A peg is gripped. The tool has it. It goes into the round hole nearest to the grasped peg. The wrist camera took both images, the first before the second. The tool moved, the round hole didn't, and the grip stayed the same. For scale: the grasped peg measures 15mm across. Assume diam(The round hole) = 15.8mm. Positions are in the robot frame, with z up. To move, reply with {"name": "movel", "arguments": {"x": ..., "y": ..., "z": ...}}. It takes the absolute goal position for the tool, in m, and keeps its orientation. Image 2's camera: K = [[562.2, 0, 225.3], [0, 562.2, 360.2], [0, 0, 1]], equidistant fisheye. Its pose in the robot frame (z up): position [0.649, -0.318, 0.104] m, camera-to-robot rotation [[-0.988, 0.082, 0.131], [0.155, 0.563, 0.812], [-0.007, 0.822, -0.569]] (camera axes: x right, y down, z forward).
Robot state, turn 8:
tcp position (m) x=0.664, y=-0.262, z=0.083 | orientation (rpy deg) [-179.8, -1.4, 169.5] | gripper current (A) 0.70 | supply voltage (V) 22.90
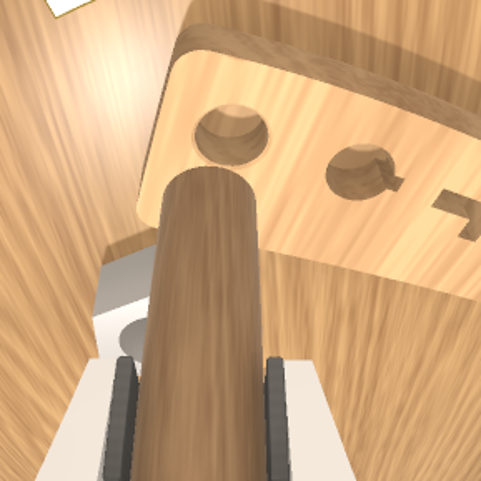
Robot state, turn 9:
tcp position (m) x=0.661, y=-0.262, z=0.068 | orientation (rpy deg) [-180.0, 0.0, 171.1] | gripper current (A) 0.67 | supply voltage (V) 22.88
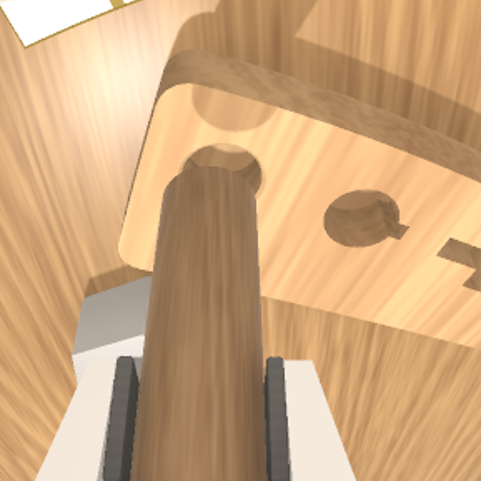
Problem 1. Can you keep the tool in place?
{"name": "movel", "arguments": {"x": 0.661, "y": -0.262, "z": 0.068}}

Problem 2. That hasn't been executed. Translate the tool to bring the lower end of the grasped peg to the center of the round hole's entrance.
{"name": "movel", "arguments": {"x": 0.661, "y": -0.253, "z": 0.049}}
